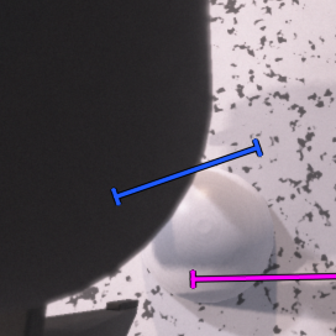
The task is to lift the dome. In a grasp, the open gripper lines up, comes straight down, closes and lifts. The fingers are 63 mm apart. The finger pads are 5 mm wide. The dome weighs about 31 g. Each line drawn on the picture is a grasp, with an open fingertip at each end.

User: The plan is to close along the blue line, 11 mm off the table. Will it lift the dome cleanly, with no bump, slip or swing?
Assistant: No.
